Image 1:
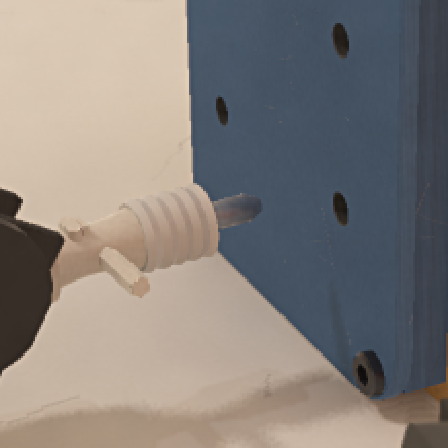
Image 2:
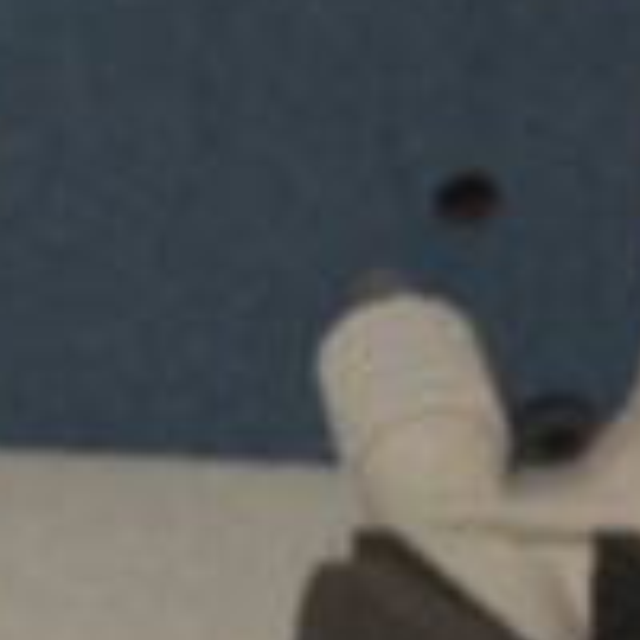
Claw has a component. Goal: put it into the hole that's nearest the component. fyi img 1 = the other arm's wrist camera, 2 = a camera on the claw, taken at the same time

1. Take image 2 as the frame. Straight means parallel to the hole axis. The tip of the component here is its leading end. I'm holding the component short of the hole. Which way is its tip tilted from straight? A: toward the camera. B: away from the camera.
A

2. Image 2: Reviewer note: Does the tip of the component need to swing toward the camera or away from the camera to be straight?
The tip needs to swing 1.7° away from the camera.

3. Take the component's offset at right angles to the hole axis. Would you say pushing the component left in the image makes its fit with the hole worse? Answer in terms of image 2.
Yes

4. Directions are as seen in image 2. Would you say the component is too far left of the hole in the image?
Yes

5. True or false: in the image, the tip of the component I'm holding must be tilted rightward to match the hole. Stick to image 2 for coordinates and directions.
True

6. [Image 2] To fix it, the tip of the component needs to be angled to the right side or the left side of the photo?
It needs to be angled to the right side.
